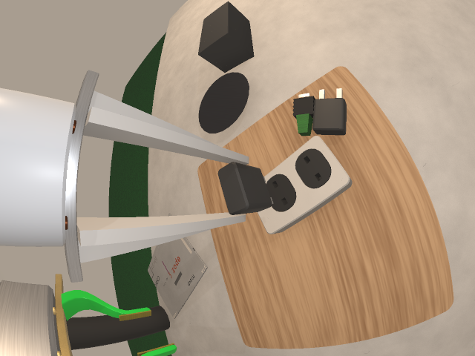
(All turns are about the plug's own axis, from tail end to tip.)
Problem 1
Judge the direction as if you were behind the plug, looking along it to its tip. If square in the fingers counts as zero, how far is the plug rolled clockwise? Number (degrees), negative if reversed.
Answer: -24.6
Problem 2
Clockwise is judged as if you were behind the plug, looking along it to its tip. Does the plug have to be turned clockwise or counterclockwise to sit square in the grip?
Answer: clockwise
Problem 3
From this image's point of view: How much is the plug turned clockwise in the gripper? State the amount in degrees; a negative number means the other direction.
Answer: -24.6
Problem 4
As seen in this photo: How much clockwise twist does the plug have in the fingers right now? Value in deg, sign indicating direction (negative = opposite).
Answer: -24.6
